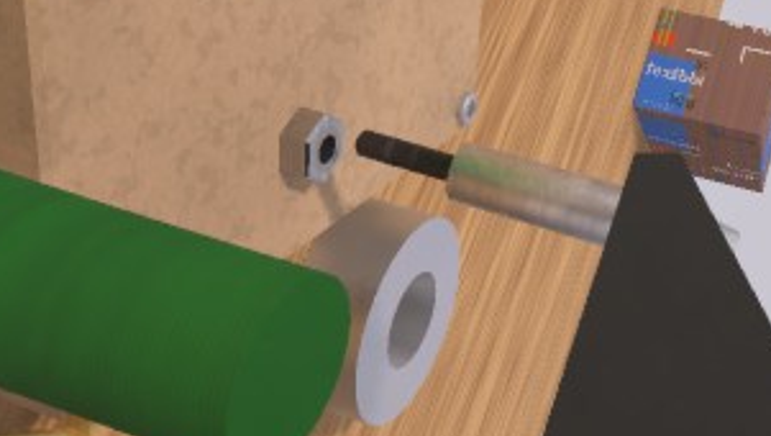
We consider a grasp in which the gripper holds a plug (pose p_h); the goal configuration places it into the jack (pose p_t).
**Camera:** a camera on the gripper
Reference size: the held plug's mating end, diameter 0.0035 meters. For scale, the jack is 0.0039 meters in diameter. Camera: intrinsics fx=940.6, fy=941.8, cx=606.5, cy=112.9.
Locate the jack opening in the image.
[327, 149]
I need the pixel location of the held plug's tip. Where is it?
[360, 141]
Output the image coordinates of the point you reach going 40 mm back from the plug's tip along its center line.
[660, 230]
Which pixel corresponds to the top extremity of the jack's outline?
[331, 134]
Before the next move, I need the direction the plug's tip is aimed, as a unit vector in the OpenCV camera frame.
[-0.94, -0.26, 0.21]
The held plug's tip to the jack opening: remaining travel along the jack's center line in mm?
4 mm
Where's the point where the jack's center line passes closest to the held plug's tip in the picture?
[356, 157]
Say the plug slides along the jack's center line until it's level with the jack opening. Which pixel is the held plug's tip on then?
[330, 133]
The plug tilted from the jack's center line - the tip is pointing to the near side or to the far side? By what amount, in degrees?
near side, 1.5°
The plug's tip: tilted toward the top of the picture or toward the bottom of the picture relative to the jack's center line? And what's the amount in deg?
up, 1.5°
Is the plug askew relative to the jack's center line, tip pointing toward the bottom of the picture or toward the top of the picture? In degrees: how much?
up, 1.5°
